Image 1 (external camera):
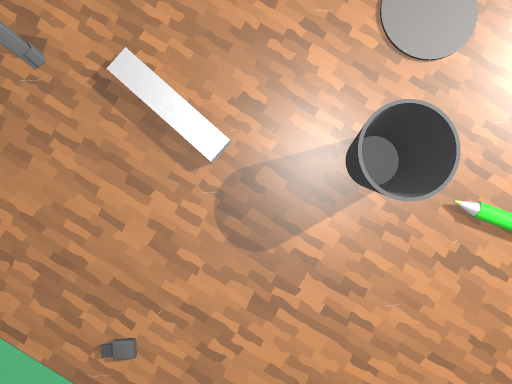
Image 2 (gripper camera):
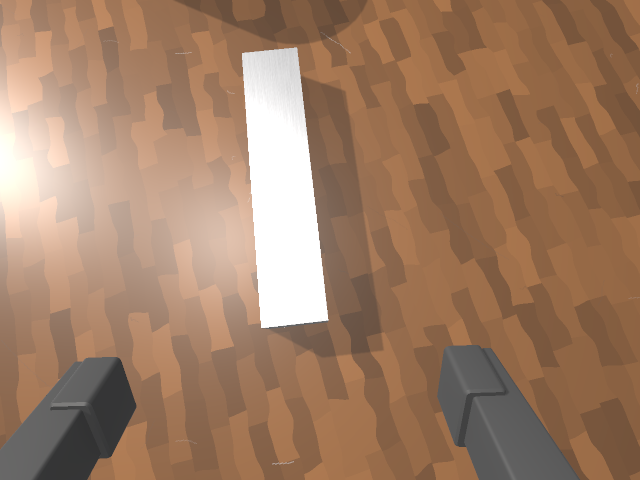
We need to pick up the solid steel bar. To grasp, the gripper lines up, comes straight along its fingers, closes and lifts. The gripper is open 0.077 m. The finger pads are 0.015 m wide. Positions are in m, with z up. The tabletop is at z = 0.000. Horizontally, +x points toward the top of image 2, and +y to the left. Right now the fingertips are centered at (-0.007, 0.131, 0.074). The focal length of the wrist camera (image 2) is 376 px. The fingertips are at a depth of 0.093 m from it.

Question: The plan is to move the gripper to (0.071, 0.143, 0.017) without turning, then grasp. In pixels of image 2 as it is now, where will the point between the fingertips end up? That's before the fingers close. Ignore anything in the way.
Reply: (275, 178)

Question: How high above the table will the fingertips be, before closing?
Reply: 0.017 m

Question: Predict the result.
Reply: It's held firmly, and lifts cleanly.

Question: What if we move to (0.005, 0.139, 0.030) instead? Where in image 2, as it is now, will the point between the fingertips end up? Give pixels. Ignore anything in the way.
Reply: (276, 331)

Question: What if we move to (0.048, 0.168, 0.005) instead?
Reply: (222, 234)

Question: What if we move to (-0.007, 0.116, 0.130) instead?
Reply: (376, 435)

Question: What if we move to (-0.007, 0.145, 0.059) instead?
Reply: (242, 371)
